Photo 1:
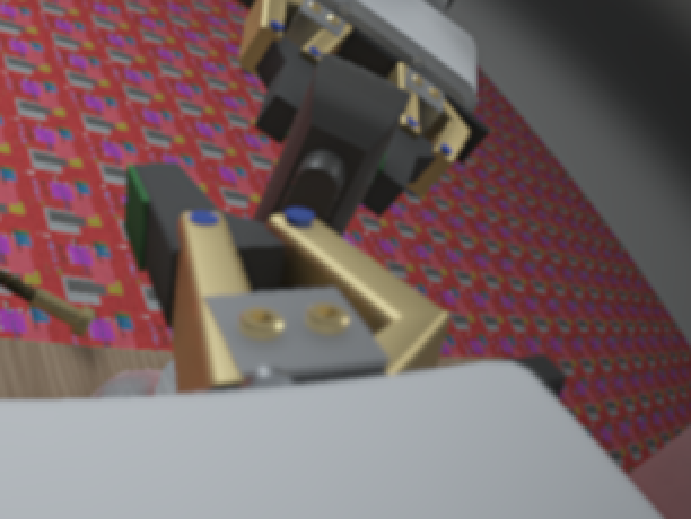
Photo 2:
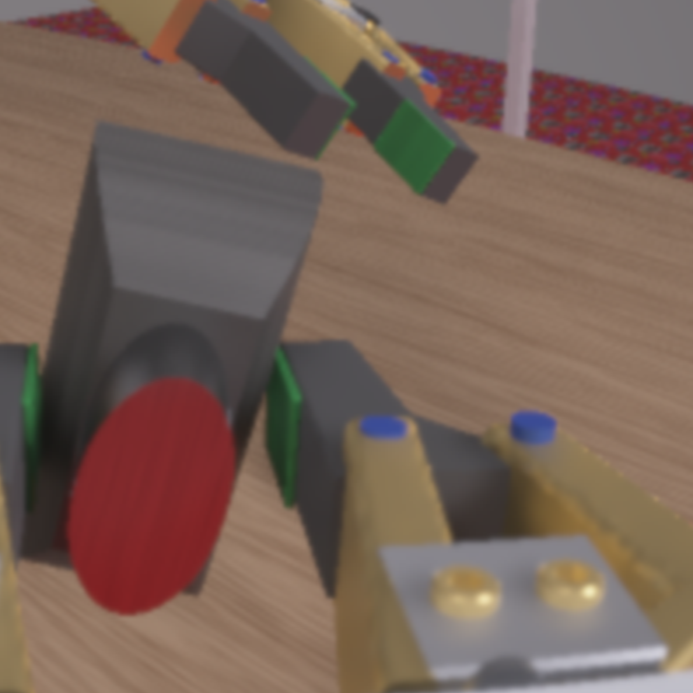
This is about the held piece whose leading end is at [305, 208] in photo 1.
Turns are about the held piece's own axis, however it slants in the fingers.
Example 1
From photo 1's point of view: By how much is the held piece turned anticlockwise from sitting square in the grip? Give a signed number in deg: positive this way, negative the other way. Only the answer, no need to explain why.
13
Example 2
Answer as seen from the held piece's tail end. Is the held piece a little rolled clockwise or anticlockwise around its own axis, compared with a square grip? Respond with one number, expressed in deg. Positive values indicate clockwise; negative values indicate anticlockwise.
13
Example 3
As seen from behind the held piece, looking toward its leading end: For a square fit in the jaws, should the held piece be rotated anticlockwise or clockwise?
anticlockwise
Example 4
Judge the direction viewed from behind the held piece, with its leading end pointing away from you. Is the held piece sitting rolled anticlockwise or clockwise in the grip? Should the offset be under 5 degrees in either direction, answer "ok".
clockwise
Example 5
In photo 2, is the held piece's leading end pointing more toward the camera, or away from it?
away
